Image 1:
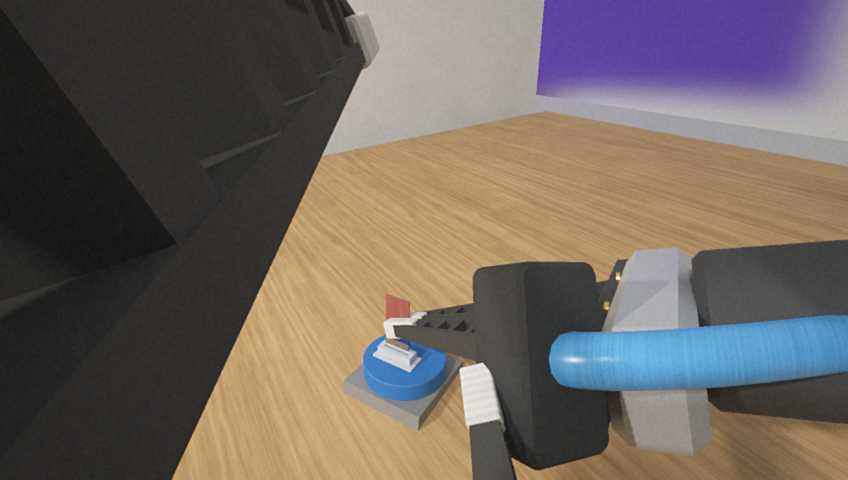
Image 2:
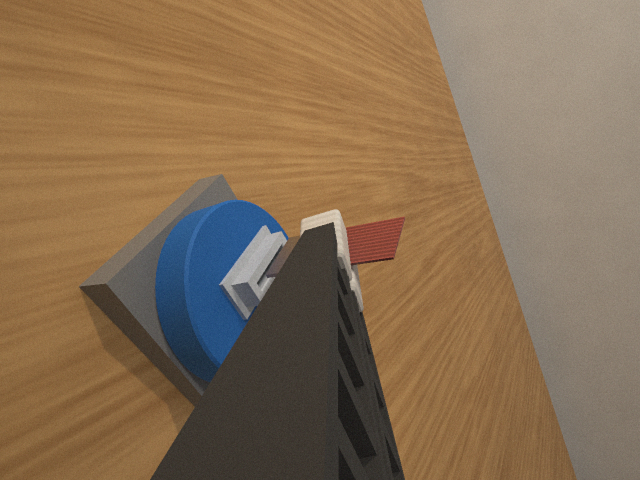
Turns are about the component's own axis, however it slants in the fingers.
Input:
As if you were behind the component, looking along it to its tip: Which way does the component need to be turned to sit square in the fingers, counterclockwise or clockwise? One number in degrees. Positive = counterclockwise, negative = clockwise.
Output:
0.7
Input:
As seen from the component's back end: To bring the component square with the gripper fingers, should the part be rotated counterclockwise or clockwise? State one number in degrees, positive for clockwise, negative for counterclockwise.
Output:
-0.7
